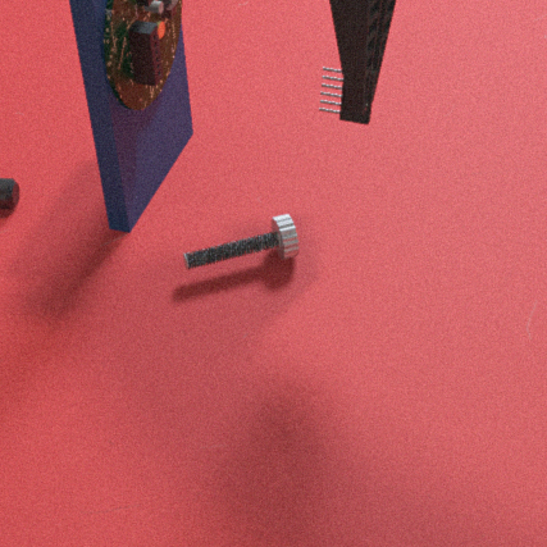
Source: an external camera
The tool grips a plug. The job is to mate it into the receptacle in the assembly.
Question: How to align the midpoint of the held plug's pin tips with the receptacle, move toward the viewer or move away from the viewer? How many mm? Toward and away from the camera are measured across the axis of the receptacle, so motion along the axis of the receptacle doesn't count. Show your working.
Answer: Leading end at (321, 89), receptacle at (156, 55)
Gap along the axis ≈ 74.0 mm
Pushed straight in, it lands at (152, 62)
Its miss has a component of 3.7 px toward the viewer
Scale that way ≈ 0.91 px/mm
Offset = 3.7 / 0.91 = 4.1 mm
Answer: away, 4.1 mm
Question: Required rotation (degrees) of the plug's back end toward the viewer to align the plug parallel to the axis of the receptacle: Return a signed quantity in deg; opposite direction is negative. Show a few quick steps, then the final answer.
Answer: If it were straight, the plug would be seen about 76° from end-on
It's seen about 79° from end-on
Its back end leans 79 - 76 = 3° away from the viewer, so its leading end points toward the viewer
Answer: 3
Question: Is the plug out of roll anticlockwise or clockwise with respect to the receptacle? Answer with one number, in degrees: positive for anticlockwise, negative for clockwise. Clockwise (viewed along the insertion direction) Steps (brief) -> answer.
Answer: Across its leading end, its midline runs from (319, 110) to (323, 67)
Matched to the receptacle, that would run from (320, 108) to (321, 69)
So it's rolled about 11° clockwise
Answer: -11
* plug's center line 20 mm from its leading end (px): (369, 97)
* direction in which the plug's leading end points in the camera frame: [-0.96, -0.20, 0.20]
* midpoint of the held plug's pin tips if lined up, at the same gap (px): (324, 82)
